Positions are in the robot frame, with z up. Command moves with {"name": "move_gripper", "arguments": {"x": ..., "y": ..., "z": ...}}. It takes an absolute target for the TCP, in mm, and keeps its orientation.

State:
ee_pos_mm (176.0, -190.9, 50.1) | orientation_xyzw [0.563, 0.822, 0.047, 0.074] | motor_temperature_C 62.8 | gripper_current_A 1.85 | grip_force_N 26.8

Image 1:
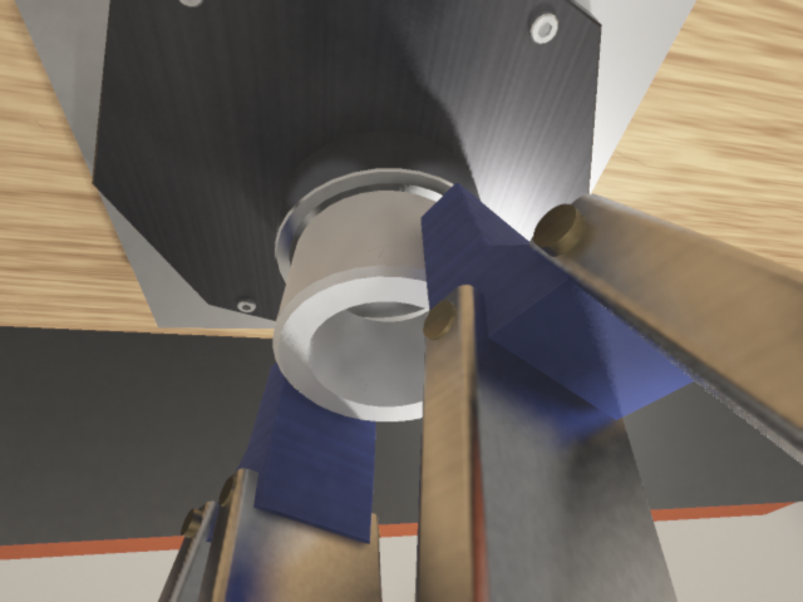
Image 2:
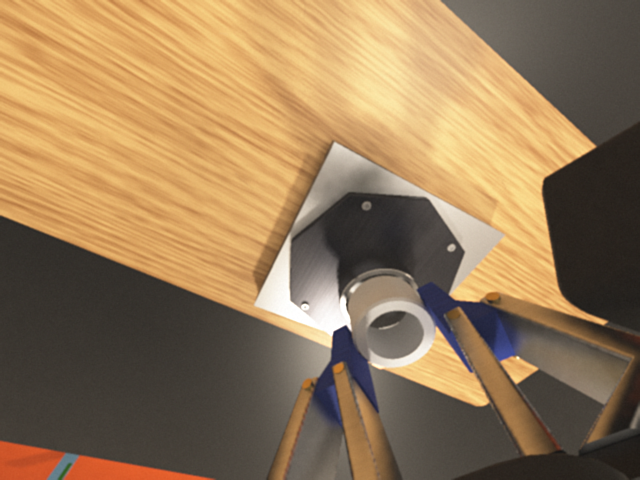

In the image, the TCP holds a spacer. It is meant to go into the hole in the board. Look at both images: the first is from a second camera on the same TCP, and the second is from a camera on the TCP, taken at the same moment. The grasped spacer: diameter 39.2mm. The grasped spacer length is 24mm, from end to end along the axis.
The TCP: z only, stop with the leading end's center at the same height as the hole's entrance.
{"name": "move_gripper", "arguments": {"x": 176.0, "y": -190.9, "z": 45.6}}
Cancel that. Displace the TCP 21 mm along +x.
{"name": "move_gripper", "arguments": {"x": 197.0, "y": -190.9, "z": 50.1}}
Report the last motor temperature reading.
62.8 C
